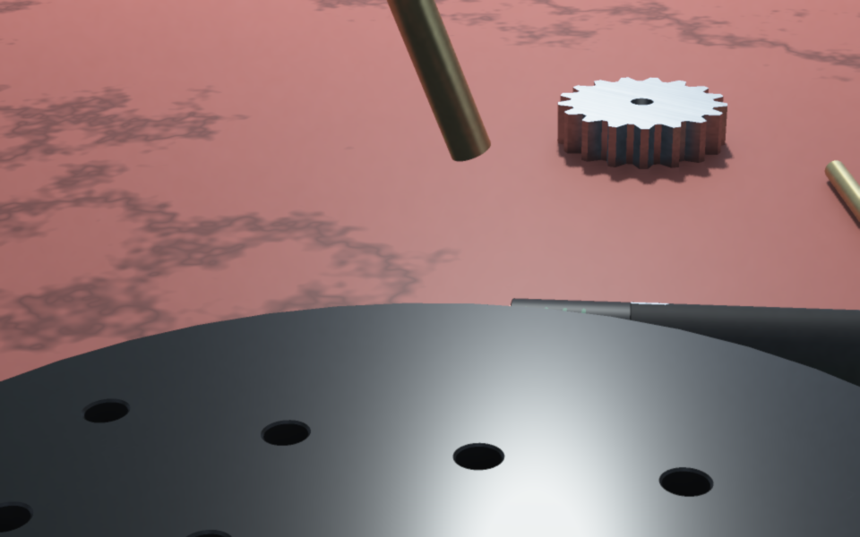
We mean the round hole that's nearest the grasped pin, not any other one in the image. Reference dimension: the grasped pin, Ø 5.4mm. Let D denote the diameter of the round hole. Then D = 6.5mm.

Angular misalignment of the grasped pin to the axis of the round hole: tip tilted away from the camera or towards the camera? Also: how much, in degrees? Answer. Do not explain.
5° away

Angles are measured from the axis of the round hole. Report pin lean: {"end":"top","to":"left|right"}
{"end":"top","to":"left"}

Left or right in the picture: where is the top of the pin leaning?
Left

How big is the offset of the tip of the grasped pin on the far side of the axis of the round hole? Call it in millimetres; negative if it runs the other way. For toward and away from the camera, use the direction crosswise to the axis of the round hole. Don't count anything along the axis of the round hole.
0.3
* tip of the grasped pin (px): [471, 150]
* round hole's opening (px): [478, 456]
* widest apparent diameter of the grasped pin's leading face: 42 px
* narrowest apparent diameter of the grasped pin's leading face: 17 px
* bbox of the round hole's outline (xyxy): [455, 444, 501, 468]
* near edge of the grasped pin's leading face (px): [471, 159]
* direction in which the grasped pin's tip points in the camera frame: [0.36, 0.81, 0.46]
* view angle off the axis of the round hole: 58°
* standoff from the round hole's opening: 45.5 mm
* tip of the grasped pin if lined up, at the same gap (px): [474, 151]
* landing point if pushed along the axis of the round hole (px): [475, 455]
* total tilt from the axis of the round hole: 20°
